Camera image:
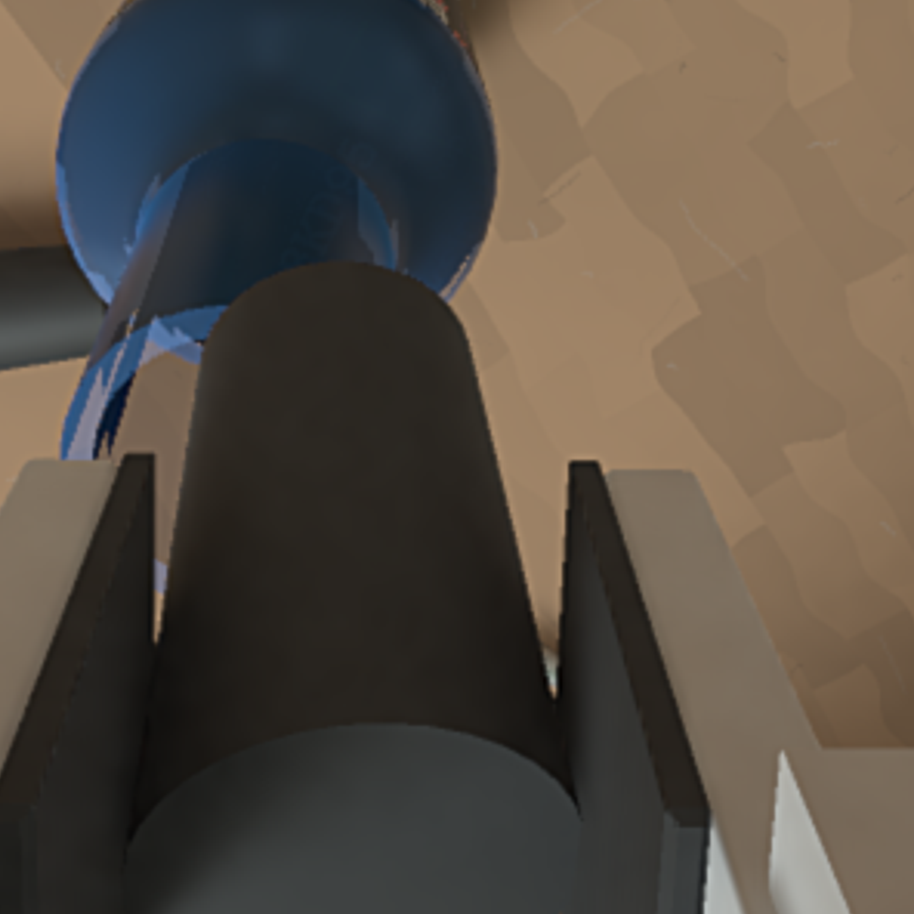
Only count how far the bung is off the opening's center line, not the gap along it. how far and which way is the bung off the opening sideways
7 mm right
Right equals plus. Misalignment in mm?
7 mm
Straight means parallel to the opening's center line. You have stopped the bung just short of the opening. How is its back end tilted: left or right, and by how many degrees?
Right, 3.6°
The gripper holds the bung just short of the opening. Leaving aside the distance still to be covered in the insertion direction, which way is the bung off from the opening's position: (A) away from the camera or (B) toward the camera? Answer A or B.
B
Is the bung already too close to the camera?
Yes
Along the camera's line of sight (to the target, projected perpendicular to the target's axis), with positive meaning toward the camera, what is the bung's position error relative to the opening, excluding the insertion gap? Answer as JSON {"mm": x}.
{"mm": 11}
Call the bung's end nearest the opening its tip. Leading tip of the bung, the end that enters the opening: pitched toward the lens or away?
Toward the lens
